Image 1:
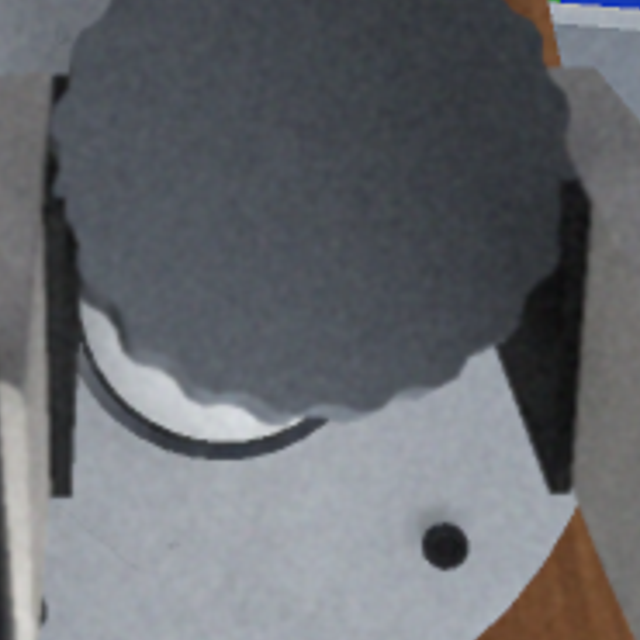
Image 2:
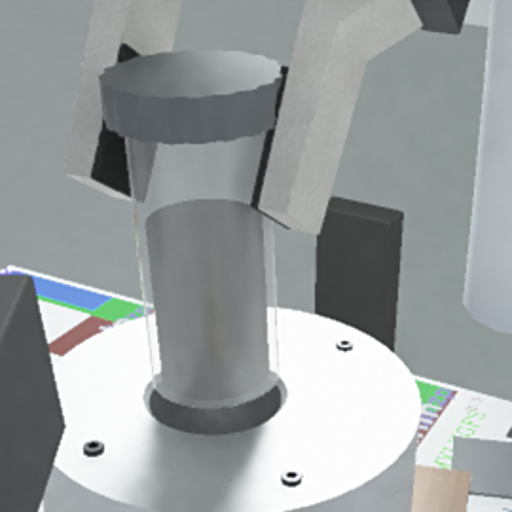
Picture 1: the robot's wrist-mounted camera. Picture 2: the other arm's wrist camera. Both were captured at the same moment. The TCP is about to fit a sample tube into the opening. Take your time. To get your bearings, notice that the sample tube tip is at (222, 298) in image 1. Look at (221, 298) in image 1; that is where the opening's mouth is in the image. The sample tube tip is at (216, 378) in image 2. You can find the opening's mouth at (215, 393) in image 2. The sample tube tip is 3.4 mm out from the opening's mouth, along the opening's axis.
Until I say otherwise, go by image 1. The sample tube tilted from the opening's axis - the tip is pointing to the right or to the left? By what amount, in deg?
3° left

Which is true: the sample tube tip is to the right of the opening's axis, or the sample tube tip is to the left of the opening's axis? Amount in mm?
0.0 mm

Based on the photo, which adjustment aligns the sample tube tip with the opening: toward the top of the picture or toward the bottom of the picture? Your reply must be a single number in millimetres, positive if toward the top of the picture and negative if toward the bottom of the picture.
+0.6
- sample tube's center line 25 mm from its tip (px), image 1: (251, 253)
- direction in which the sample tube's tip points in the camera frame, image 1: [-0.03, 0.21, 0.98]
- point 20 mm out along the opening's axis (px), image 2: (213, 307)
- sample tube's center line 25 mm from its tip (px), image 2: (207, 267)
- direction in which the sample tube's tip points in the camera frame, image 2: [0.00, 0.88, 0.48]
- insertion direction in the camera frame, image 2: [-0.04, 0.87, 0.49]
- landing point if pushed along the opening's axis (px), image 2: (216, 392)
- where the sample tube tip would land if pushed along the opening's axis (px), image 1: (221, 304)

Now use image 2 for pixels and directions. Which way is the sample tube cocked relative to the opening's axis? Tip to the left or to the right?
right

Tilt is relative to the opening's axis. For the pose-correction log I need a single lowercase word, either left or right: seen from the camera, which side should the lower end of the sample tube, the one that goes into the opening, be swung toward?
left
